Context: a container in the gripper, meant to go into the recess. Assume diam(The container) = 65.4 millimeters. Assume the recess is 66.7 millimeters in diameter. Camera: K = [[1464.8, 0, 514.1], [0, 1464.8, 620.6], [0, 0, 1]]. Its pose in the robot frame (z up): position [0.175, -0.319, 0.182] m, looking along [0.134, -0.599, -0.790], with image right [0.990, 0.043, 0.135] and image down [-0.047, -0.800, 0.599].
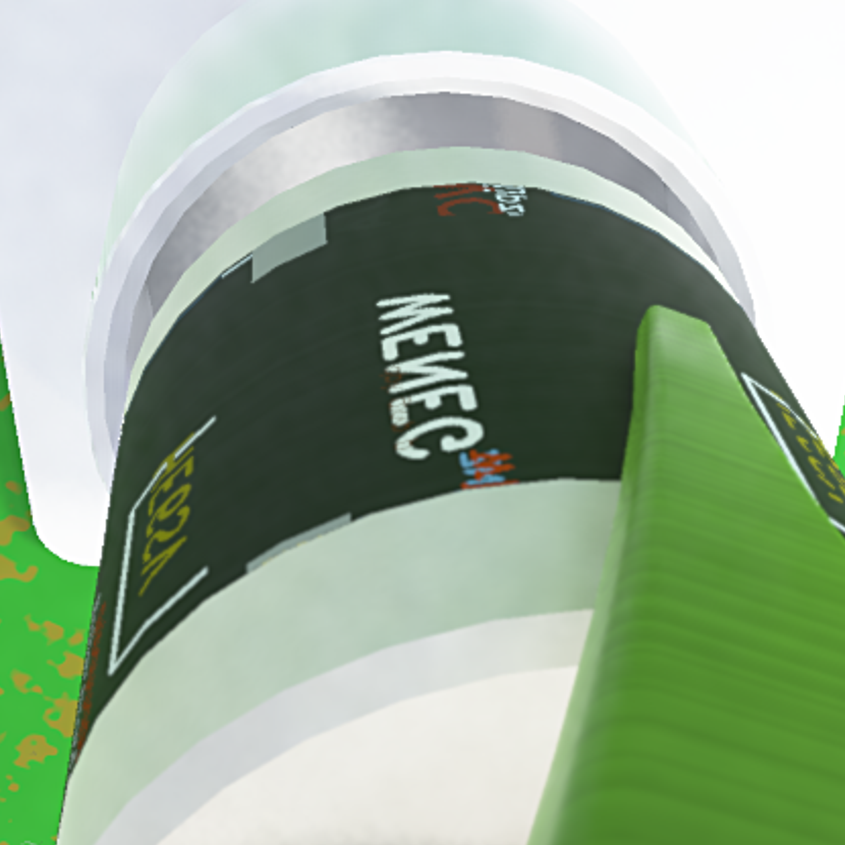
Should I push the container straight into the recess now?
Yes. It's lined up and straight, so guide it straight in.
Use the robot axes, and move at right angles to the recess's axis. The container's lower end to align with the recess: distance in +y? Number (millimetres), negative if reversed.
-0.1
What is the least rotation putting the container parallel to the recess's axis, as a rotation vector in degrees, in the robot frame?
[0, 0, 0]
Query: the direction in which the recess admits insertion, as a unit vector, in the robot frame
[0.00, 0.00, -1.00]
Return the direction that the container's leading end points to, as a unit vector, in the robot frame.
[0.00, 0.00, -1.00]
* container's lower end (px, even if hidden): (450, 455)
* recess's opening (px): (440, 410)
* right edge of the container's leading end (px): (741, 398)
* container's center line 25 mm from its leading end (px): (478, 597)
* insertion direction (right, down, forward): [-0.14, -0.60, 0.79]
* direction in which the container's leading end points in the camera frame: [-0.14, -0.60, 0.79]
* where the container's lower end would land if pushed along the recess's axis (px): (441, 409)
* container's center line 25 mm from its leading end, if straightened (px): (478, 597)
